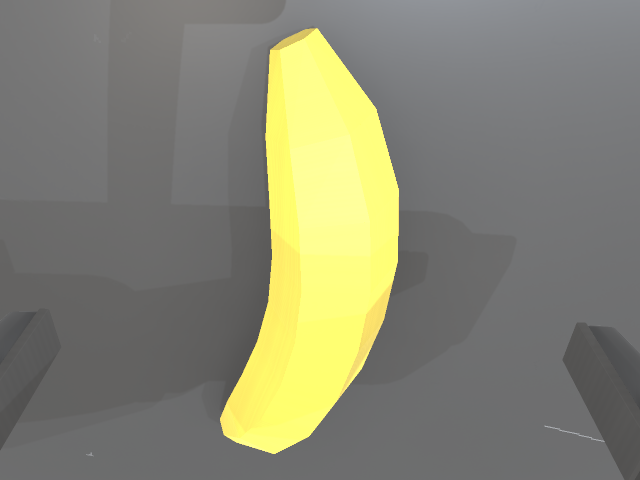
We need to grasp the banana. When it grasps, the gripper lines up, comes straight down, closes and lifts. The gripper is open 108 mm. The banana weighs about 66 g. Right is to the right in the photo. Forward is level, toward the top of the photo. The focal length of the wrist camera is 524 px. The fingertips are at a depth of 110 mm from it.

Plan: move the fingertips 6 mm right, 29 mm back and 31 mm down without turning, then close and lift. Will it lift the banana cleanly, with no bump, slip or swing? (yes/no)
yes
